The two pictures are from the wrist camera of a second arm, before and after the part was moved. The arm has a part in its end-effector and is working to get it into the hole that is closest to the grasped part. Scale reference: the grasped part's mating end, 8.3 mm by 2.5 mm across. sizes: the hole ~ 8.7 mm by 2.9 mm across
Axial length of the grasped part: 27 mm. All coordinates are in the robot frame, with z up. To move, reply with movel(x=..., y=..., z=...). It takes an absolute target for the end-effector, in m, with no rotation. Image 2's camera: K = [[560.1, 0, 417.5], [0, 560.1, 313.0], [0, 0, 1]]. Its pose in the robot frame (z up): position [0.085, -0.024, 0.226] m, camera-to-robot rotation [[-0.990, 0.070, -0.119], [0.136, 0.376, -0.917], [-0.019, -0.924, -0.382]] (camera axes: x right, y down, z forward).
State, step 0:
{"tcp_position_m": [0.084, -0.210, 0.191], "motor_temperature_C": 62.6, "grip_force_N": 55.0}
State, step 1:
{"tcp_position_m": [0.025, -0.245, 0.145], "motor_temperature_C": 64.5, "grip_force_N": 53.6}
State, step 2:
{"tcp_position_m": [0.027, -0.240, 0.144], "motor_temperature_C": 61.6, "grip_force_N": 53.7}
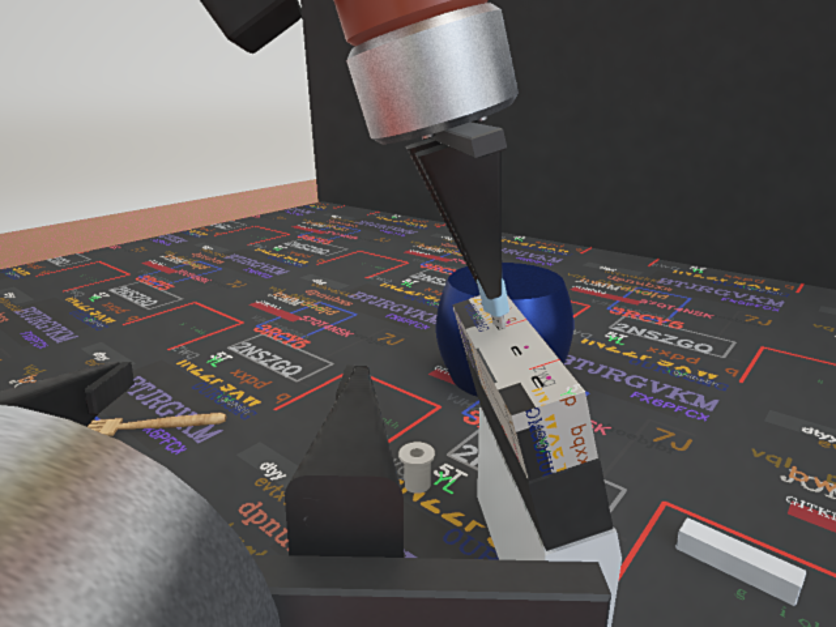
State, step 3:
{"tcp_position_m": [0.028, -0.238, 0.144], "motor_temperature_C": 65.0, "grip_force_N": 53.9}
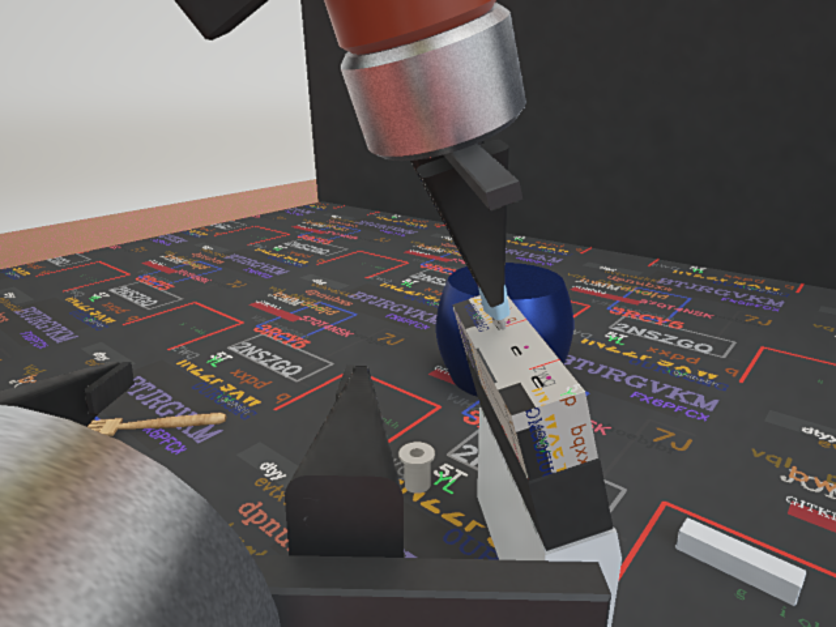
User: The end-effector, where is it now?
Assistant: [0.028, -0.238, 0.144]
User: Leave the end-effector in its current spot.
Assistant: movel(x=0.028, y=-0.238, z=0.144)
